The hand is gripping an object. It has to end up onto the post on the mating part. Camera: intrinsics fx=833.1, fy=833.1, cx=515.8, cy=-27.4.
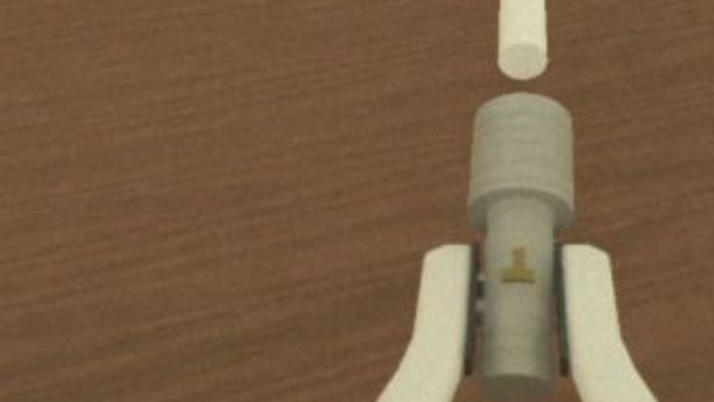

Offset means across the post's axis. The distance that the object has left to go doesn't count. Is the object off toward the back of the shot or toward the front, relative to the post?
Toward the back

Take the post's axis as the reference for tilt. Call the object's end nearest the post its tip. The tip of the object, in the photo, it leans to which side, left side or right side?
right

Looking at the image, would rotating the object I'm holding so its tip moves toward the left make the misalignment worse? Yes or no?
No

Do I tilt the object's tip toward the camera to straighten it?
No.

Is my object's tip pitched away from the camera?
No.
